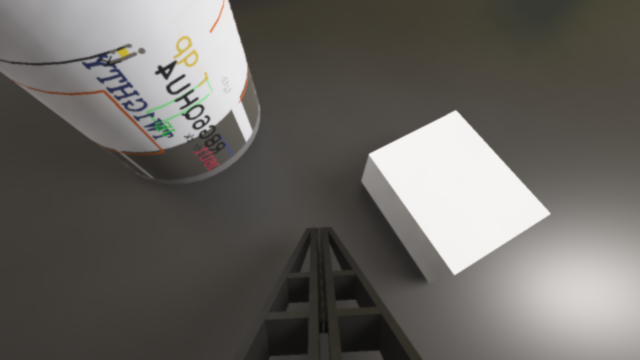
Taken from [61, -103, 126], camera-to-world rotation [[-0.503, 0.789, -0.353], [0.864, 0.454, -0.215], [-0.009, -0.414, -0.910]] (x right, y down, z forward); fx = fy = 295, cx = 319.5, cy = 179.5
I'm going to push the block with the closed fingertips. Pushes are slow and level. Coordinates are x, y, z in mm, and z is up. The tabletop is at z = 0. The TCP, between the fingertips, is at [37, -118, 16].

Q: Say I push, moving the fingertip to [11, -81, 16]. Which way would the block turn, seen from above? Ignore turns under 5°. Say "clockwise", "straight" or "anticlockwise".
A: anticlockwise

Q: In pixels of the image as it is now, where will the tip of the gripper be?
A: [436, 220]

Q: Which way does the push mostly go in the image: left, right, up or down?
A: right

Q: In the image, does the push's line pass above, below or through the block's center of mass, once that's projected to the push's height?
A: Below it
